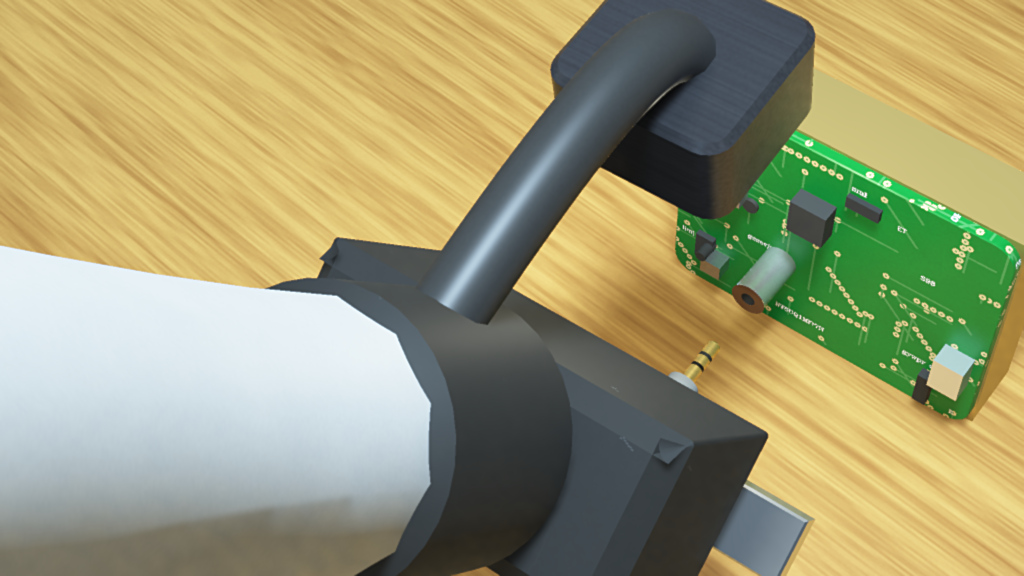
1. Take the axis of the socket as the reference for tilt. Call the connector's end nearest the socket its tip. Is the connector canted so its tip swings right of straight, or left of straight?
Left

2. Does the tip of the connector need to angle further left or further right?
Further right

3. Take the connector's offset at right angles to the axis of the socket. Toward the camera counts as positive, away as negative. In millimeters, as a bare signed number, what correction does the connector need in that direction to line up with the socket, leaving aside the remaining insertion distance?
3.2

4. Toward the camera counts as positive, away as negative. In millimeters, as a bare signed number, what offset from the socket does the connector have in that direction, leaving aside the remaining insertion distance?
-3.2

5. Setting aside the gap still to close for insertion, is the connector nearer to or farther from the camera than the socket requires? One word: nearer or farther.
farther
